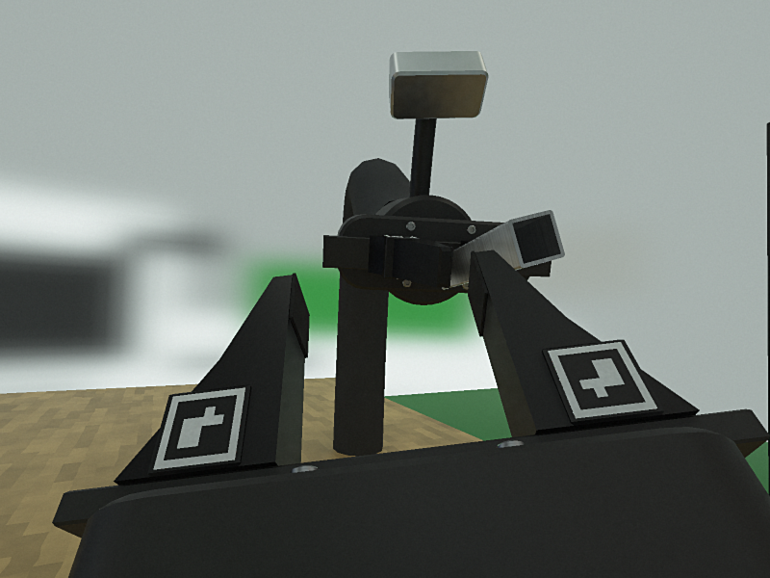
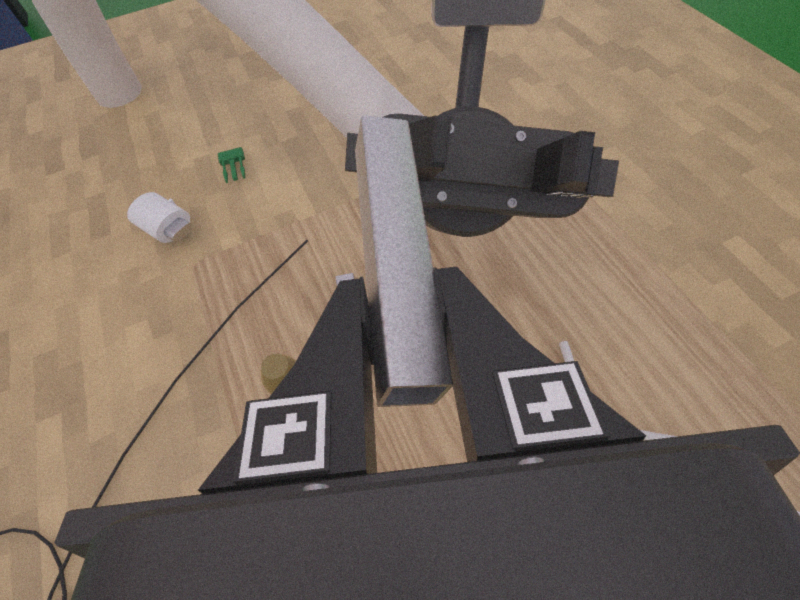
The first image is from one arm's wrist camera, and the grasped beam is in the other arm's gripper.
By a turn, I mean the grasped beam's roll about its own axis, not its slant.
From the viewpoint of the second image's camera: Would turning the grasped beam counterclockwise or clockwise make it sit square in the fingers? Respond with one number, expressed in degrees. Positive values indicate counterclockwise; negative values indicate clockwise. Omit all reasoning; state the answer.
17
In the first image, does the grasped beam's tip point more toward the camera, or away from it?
Toward
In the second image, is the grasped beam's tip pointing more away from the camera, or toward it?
Away
